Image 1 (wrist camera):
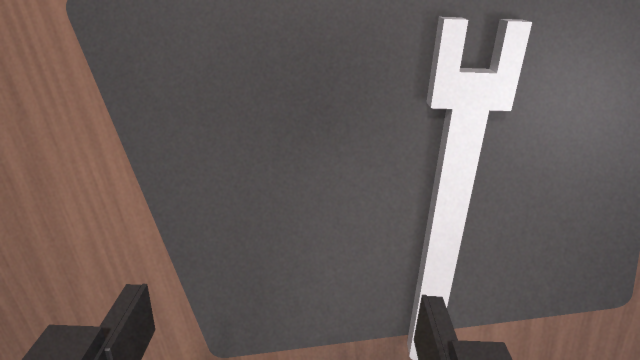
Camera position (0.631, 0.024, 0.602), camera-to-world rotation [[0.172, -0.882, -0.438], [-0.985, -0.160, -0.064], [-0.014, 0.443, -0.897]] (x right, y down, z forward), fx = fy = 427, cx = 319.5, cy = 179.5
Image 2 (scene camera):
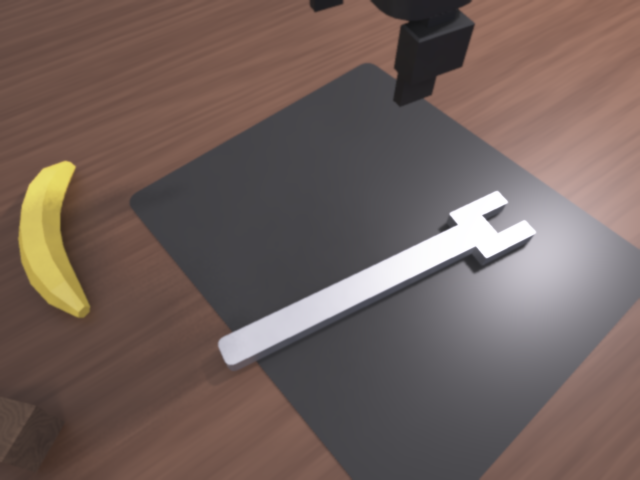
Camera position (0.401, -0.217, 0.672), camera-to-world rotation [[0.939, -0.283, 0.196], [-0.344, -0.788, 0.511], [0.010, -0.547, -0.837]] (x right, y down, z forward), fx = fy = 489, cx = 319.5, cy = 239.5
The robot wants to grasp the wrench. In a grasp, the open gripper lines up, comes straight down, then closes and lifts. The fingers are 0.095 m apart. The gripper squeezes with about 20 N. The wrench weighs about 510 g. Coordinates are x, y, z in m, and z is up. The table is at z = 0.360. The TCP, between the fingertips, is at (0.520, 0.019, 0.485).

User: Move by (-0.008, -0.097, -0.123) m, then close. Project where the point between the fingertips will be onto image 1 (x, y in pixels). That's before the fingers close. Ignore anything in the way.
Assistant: (449, 204)

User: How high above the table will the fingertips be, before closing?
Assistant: 0.003 m

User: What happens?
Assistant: It's held firmly, and lifts cleanly.

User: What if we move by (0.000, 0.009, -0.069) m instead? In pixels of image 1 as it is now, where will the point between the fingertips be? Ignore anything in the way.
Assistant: (278, 210)

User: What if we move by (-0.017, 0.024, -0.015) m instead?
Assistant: (222, 308)

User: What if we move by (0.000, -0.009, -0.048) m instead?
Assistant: (314, 239)

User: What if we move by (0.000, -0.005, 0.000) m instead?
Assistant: (298, 314)
